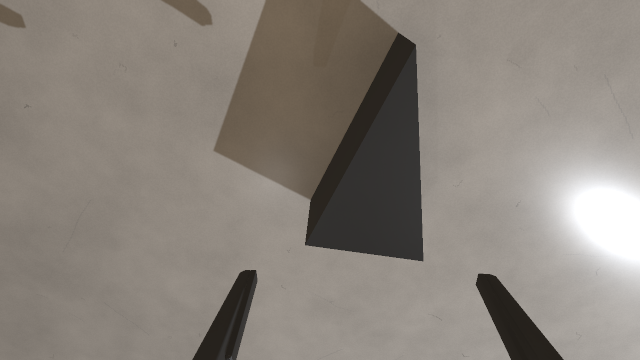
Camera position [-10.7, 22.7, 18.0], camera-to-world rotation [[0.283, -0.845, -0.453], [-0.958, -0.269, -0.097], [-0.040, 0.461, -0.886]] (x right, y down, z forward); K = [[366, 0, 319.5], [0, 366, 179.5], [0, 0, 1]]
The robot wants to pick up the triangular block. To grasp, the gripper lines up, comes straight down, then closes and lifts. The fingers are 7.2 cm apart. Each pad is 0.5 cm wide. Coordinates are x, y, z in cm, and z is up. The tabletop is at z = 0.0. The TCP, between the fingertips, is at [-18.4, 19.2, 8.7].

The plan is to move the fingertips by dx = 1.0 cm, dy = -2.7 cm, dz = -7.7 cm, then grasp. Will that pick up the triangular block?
No.

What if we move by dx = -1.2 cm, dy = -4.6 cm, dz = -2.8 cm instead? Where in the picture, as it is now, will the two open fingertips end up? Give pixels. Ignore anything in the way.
[367, 275] and [539, 278]

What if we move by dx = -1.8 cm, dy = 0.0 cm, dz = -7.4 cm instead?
[276, 203] and [412, 204]
